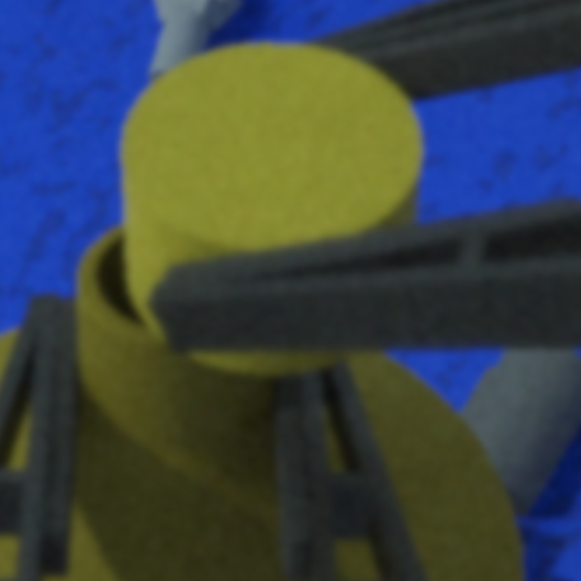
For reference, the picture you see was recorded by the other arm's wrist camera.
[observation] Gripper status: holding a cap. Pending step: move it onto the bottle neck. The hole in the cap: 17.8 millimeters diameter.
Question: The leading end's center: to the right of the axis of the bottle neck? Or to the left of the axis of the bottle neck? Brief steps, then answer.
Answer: Leading end at (269, 269), bottle neck at (177, 274)
Gap along the axis ≈ 3.9 mm
Pushed straight on, it lands at (267, 305)
Its miss has a component of 90.8 px right
Scale that way ≈ 12.4 px/mm
Offset = 90.8 / 12.4 = 7.3 mm
Final answer: Right
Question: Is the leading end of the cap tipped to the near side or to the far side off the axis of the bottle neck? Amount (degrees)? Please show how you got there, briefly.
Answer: If it were straight, the cap would be seen about 48° from end-on
It's seen about 43° from end-on
Its rear end leans 48 - 43 = 5° to the near side, so its leading end points to the far side
Final answer: Far side, 5°
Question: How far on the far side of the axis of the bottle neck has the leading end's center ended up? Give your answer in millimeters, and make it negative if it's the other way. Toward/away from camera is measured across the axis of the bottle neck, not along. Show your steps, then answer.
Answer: Leading end at (269, 269), bottle neck at (177, 274)
Gap along the axis ≈ 3.9 mm
Pushed straight on, it lands at (267, 305)
Its miss has a component of 28.6 px to the near side
Scale that way ≈ 8.32 px/mm
Offset = 28.6 / 8.32 = 3.4 mm
Final answer: -3.4
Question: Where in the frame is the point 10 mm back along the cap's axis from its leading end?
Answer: (270, 178)
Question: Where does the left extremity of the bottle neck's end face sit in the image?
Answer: (76, 272)
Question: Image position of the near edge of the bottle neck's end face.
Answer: (174, 344)
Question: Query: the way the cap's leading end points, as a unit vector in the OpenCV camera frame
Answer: [0.06, 0.67, 0.74]
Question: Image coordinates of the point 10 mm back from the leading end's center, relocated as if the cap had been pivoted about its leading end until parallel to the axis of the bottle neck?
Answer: (273, 170)
